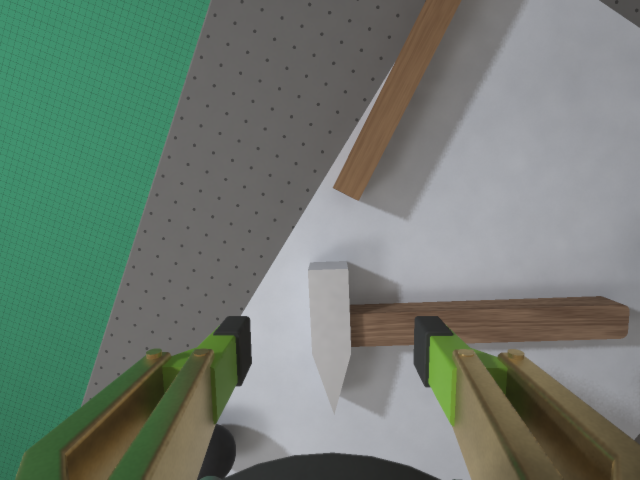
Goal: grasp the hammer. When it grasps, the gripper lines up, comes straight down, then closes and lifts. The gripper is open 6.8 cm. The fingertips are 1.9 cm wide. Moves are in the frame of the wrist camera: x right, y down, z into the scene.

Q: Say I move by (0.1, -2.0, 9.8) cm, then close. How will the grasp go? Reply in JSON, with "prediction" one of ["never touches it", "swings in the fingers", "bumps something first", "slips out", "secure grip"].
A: {"prediction": "never touches it"}
